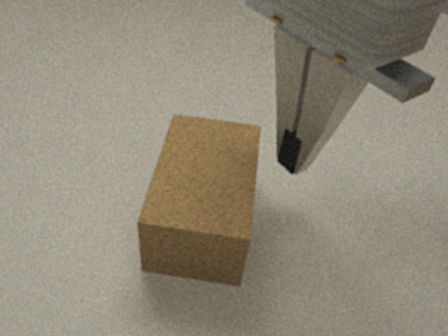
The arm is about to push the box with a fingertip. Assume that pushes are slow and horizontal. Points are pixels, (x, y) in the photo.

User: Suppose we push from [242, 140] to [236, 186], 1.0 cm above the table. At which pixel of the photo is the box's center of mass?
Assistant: [204, 194]

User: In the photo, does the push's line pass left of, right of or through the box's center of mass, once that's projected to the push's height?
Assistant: Right of it

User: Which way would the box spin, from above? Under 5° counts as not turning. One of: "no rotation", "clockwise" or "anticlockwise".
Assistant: clockwise
